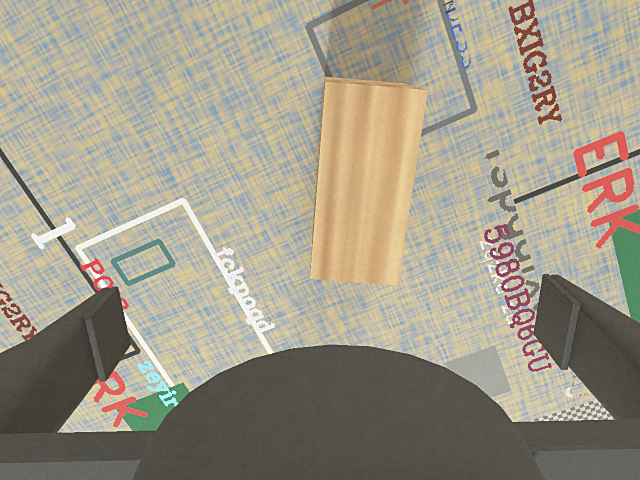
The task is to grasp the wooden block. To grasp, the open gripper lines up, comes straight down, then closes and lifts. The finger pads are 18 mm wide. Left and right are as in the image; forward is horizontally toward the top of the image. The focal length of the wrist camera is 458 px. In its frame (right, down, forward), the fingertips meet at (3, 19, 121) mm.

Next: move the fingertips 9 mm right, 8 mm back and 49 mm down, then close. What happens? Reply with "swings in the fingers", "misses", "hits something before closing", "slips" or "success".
success

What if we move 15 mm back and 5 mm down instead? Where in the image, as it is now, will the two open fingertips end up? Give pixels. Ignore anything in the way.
(140, 351) and (519, 341)
